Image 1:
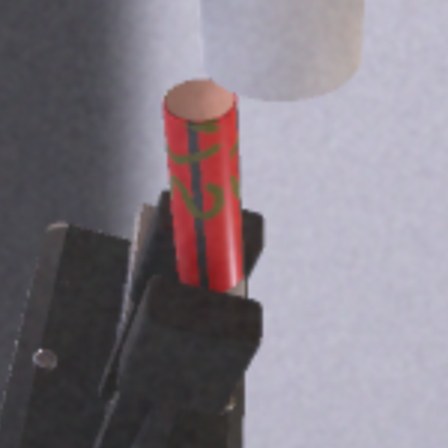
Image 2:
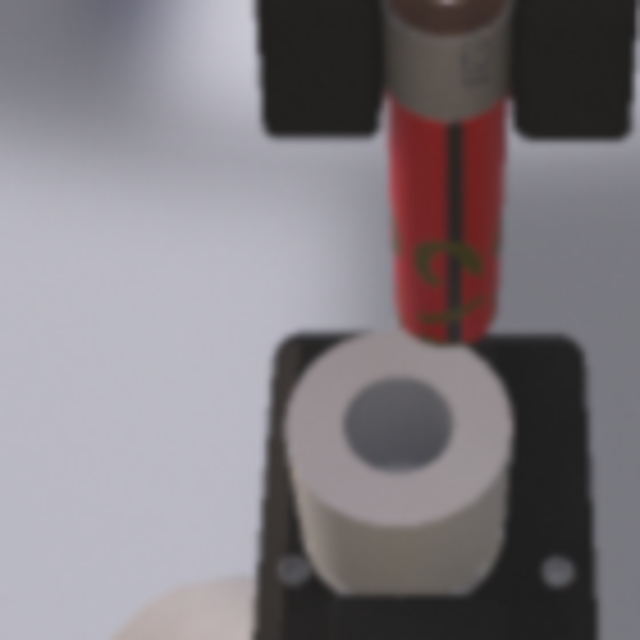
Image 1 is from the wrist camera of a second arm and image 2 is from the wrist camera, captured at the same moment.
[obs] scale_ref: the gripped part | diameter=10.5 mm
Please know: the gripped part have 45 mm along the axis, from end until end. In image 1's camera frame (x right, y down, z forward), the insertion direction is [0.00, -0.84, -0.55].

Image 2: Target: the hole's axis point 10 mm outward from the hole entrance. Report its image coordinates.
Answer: [396, 372]
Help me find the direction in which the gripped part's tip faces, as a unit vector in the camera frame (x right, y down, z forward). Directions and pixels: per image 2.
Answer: [0.01, 0.60, 0.80]
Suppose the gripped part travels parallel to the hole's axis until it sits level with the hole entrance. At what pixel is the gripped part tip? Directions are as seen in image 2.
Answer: [446, 330]
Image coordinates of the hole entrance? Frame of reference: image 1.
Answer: [280, 52]
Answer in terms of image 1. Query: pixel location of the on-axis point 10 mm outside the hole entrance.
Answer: [280, 109]
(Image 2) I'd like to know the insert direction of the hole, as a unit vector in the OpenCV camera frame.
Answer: [0.01, 0.60, 0.80]
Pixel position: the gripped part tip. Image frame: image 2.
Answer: [446, 305]
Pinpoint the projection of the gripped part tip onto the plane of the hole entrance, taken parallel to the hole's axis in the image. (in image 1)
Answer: [198, 72]
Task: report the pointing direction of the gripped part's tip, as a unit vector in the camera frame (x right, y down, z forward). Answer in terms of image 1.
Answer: [0.00, -0.84, -0.55]
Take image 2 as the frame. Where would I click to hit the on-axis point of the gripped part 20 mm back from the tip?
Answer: [446, 182]
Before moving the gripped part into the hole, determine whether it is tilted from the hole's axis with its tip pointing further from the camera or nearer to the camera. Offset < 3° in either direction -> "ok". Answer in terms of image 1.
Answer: ok
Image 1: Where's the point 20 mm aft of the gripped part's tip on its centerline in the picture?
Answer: [206, 205]
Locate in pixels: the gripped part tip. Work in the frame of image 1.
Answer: [199, 99]
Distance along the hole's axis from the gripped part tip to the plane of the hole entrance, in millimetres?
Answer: 4.6 mm
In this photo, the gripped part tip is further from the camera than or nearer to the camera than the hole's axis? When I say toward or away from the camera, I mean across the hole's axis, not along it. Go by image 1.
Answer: nearer
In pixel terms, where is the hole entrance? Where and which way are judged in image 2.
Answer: [398, 424]
